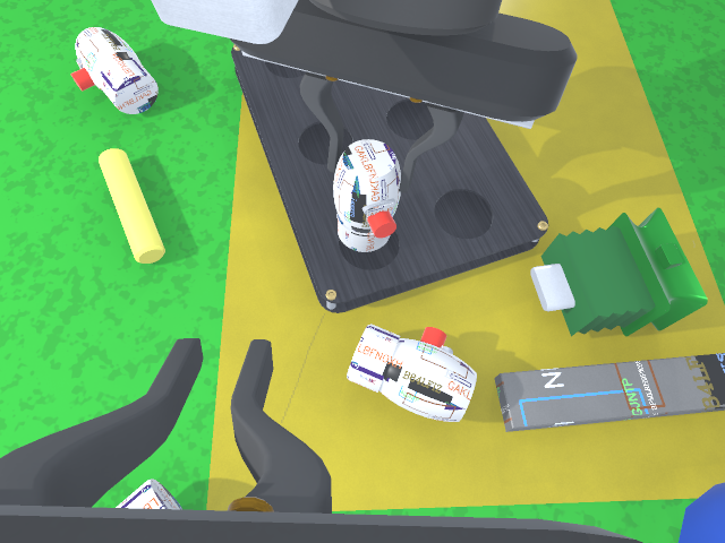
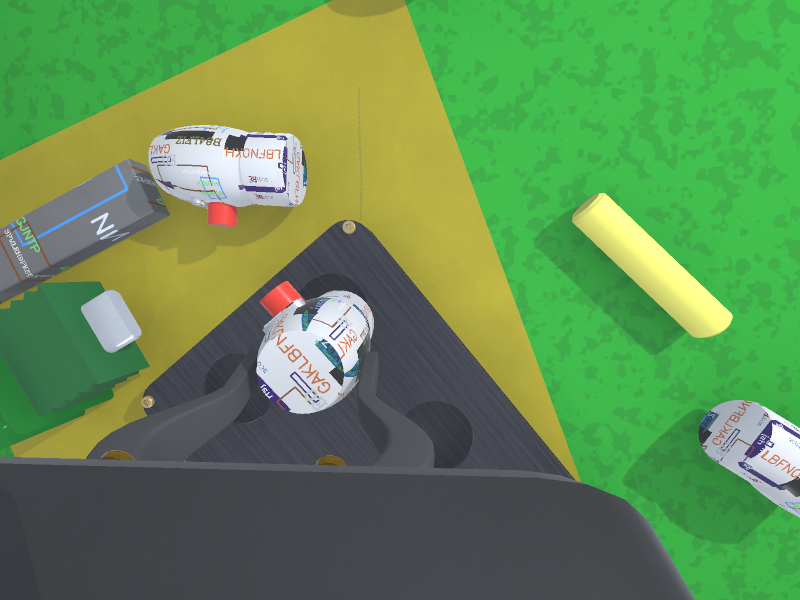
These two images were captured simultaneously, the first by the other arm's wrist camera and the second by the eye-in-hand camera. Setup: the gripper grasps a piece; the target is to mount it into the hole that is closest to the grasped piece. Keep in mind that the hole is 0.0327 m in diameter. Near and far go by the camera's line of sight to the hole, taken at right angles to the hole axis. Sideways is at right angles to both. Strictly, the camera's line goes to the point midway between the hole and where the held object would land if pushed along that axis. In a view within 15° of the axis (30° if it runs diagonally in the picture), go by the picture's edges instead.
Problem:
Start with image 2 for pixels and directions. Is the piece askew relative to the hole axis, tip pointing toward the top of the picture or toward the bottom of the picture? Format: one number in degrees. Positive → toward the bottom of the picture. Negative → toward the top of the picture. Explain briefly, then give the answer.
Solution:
Tip at [341, 322]
50 mm back along its center line: [305, 365]
If it were straight, that would be at [297, 348]
The difference has a component of 19.2 px toward the bottom of the picture
At about 3.52 px/mm, that's 19.2 / 3.52 = 5.5 mm
Its rear end leans asin(5.5 / 50) = 6° that way, so its tip points toward the top of the picture
Final answer: -6
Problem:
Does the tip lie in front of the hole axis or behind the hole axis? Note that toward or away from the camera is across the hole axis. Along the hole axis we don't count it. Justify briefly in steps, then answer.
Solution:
Image 2: tip at [341, 322], hole at [331, 311]
Image 1: tip at [364, 231], hole at [369, 242]
Let g be the gap along the axis, d the offset away from image 2's camera, and s the offset downward in image 2
s ≈ 6.4 mm
In image 2 it looks -1.9 mm out along the axis: 0.29 g + 0.95 d - 0.07 s = -1.9
In image 1 it looks 5.7 mm out along the axis: 0.48 g + 0.22 d + 0.85 s = 5.7
Solving: g = 1.4 mm, d = -2.0 mm
Final answer: In front
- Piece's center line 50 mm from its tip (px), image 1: [368, 166]
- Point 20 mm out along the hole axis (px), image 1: [371, 223]
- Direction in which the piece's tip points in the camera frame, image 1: [-0.03, 0.54, 0.84]
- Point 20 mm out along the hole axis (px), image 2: [316, 317]
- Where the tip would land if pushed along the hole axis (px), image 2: [341, 322]
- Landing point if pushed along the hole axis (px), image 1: [363, 232]
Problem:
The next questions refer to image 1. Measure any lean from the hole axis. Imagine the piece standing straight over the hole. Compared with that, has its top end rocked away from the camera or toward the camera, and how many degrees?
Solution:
Away from the camera, 6 degrees.
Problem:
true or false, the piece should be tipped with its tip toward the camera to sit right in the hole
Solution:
false
